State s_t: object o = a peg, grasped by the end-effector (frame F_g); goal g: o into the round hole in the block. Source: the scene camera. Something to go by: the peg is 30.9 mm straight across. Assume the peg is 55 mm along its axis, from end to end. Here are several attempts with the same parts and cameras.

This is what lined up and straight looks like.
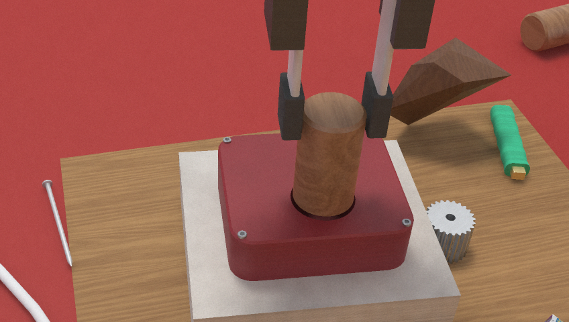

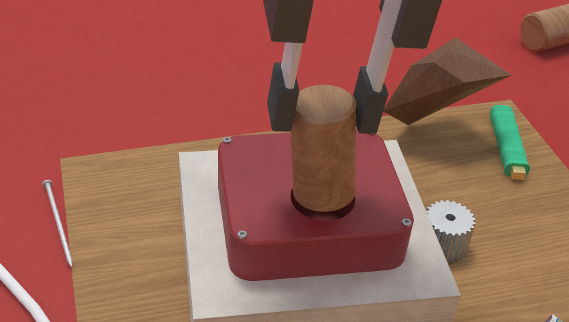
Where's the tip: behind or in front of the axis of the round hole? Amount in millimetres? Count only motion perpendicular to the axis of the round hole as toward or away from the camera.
in front, 2 mm

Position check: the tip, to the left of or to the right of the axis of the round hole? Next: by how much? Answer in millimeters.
0 mm

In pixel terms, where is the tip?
[324, 193]

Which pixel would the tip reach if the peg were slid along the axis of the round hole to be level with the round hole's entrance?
[323, 200]

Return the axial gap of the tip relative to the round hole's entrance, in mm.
5 mm

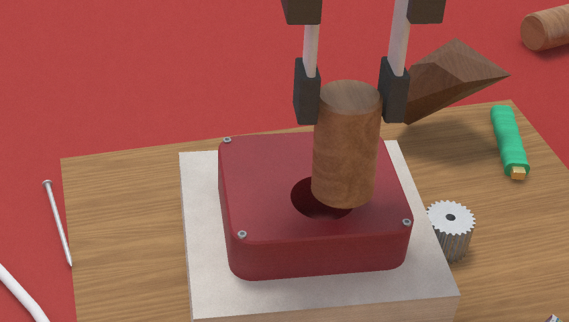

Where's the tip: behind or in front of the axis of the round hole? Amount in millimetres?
in front, 3 mm

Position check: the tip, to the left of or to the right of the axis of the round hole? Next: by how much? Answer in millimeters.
right, 9 mm

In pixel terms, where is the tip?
[342, 191]

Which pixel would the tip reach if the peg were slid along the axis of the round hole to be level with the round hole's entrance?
[340, 204]

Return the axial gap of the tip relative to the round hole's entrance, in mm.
9 mm

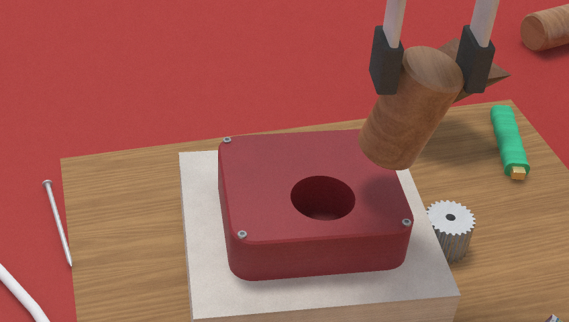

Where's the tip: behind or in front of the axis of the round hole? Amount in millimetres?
behind, 15 mm

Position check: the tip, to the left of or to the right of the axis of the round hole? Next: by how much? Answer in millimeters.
right, 27 mm

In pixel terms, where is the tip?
[385, 149]

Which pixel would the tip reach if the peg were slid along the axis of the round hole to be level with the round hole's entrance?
[378, 185]

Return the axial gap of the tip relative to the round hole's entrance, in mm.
25 mm

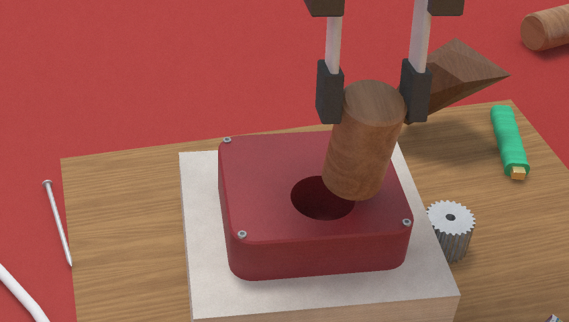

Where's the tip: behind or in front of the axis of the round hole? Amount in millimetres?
behind, 8 mm

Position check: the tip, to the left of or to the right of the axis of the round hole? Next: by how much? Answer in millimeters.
right, 13 mm

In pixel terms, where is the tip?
[351, 179]

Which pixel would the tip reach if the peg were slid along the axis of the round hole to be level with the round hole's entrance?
[349, 190]

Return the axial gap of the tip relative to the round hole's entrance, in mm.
8 mm

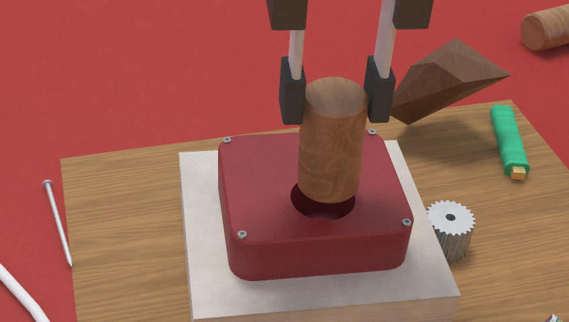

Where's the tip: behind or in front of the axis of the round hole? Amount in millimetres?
behind, 1 mm

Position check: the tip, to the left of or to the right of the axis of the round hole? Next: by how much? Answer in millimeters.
right, 2 mm

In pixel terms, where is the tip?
[328, 184]

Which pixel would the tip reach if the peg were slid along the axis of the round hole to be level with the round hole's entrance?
[326, 196]

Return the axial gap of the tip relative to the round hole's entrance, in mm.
8 mm

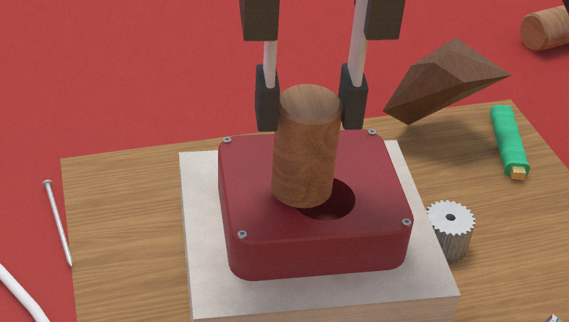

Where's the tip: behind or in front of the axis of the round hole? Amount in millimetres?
behind, 2 mm

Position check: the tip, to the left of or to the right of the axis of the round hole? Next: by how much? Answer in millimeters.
left, 11 mm

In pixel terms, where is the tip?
[301, 189]

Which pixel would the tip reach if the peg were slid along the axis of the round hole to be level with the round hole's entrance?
[301, 191]

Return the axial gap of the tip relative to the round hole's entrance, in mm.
2 mm

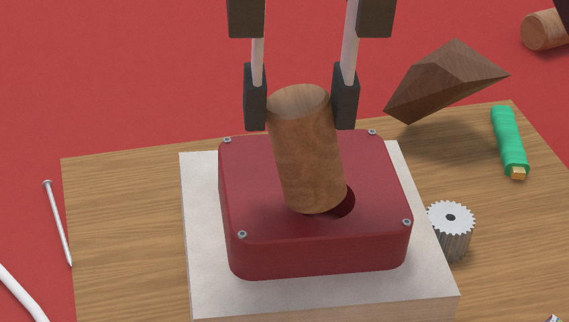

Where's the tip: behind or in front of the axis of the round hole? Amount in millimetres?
in front, 10 mm

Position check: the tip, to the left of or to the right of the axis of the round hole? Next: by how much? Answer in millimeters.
left, 3 mm

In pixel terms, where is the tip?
[316, 196]

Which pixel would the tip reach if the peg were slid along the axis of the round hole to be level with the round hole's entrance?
[314, 209]

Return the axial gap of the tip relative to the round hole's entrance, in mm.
9 mm
